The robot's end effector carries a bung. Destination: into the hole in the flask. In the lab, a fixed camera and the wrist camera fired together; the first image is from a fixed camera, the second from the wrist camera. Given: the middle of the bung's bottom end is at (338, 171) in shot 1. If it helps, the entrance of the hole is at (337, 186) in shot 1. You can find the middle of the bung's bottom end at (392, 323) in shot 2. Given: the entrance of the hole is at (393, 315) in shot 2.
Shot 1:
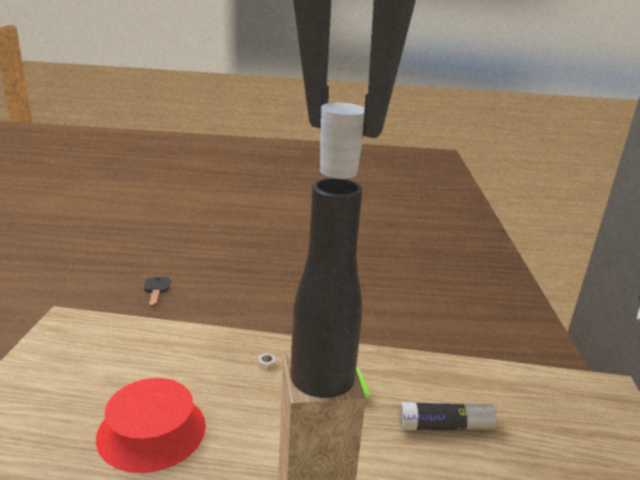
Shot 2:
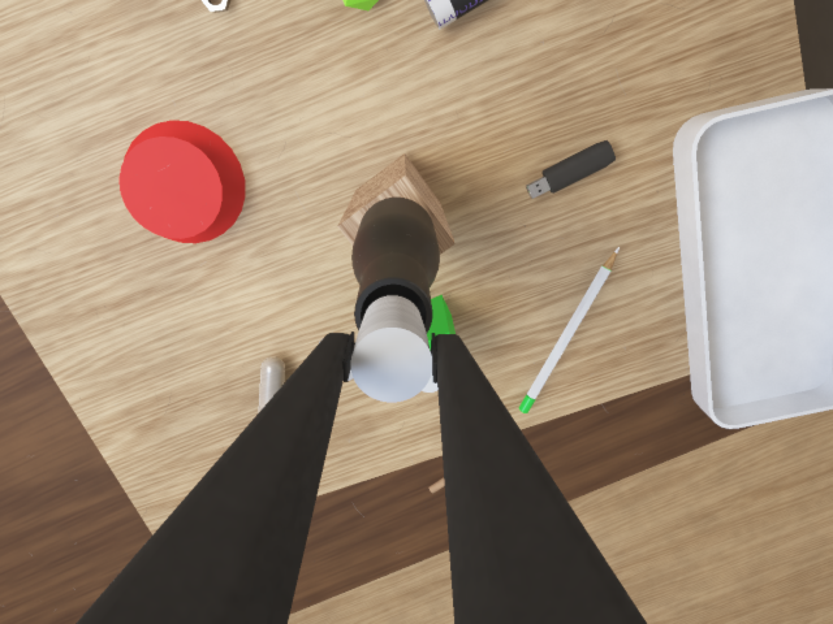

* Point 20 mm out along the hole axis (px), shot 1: (341, 140)
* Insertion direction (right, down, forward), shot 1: [-0.06, 0.89, 0.45]
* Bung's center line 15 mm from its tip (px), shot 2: (392, 345)
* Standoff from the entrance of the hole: 6.4 mm
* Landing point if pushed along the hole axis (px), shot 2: (393, 314)
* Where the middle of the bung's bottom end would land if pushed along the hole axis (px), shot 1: (337, 186)
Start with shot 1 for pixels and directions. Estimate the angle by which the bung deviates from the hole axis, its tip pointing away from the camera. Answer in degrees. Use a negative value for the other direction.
0
